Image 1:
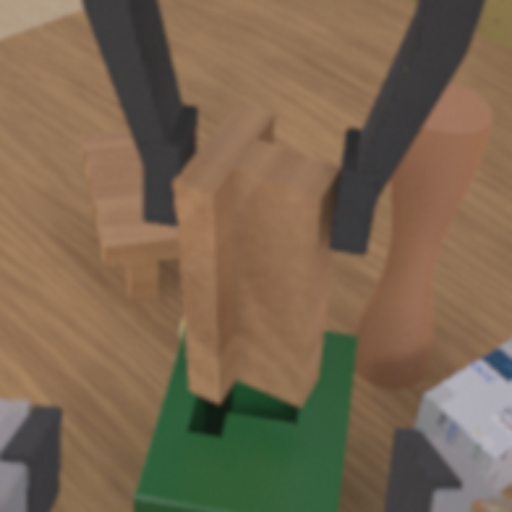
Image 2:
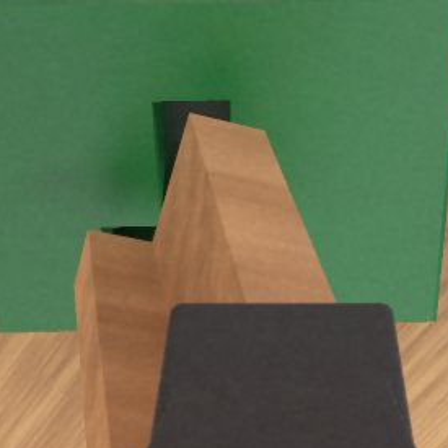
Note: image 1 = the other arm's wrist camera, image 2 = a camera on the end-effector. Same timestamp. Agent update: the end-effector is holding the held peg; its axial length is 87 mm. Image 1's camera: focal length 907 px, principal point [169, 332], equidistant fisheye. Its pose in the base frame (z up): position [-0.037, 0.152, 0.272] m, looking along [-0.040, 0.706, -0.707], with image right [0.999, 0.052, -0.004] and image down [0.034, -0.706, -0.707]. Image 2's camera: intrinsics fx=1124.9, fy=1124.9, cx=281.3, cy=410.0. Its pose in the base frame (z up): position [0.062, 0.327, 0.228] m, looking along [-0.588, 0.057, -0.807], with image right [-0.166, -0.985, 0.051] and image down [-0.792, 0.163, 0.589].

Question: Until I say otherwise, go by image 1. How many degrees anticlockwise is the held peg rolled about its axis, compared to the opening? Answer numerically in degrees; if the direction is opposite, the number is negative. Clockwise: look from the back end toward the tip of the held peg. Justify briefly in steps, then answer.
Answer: Across its tip, its midline runs from [215, 352] to [309, 392]
Matched to the opening, that would run from [210, 364] to [314, 379]
So it's rolled about 18° clockwise
So: -18
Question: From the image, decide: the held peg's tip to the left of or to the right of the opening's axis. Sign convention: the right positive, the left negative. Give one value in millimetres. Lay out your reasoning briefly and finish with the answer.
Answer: Tip at [261, 372], opening at [248, 400]
Gap along the axis ≈ 15.5 mm
Pushed straight in, it lands at [258, 404]
Its miss has a component of 10.6 px to the right
Scale that way ≈ 3.05 px/mm
Offset = 10.6 / 3.05 = 3.5 mm
So: 3.5
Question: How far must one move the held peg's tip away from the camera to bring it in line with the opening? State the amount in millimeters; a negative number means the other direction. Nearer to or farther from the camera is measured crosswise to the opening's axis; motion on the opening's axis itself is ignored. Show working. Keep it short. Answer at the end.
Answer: Image 1: tip at [261, 372], opening at [248, 400]
Image 2: tip at [198, 216], opening at [195, 195]
Let g be the gap along the axis, d the offset away from image 1's camera, and s the offset to the right in image 1
s ≈ 3.5 mm
In image 1 it looks 9.3 mm out along the axis: 0.65 g + 0.76 d - 0.01 s = 9.3
In image 2 it looks 0.5 mm across the axis (right is positive): -0.99 d - 0.15 s = 0.5
Solving: g = 15.6 mm, d = -1.0 mm
So: 1.0
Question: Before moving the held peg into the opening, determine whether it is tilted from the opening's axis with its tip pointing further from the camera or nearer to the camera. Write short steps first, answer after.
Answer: If it were straight, the held peg would be seen about 43° from end-on
It's seen about 35° from end-on
Its back end leans 43 - 35 = 8° nearer to the camera, so its tip points further from the camera
So: further
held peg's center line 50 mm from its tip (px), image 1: [265, 264]
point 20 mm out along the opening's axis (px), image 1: [252, 358]
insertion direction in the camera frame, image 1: [0.00, 0.71, 0.71]
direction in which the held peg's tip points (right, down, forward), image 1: [0.06, 0.61, 0.79]
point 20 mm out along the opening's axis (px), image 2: [194, 249]
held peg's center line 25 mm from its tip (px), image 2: [219, 298]
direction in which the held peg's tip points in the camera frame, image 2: [-0.18, -0.60, 0.78]
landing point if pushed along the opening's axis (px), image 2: [199, 176]
